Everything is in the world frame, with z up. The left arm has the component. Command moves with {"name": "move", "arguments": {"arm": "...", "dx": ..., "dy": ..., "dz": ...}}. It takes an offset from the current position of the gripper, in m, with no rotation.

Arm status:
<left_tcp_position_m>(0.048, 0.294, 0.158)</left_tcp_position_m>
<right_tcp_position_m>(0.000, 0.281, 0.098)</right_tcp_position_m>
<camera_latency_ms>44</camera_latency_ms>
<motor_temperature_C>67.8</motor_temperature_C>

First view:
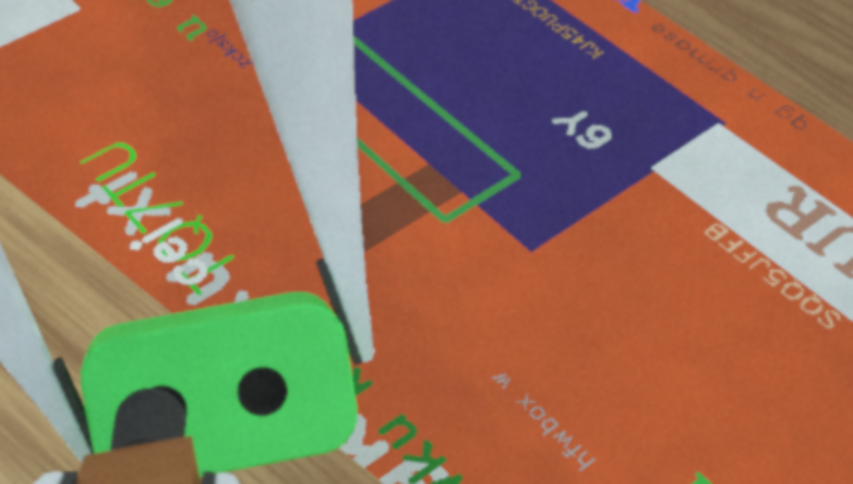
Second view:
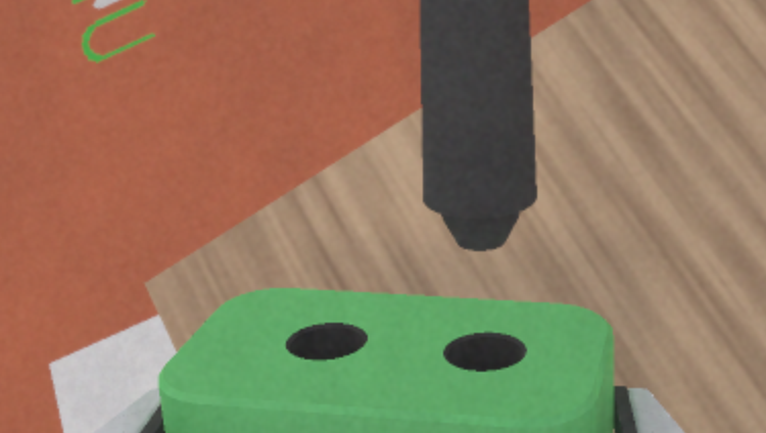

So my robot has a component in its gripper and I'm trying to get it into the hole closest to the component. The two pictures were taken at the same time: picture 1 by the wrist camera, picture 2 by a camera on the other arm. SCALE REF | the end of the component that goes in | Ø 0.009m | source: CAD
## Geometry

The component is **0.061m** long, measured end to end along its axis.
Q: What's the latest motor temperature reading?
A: 67.8 C
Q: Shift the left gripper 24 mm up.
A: {"name": "move", "arguments": {"arm": "left", "dx": 0.000, "dy": 0.000, "dz": 0.024}}
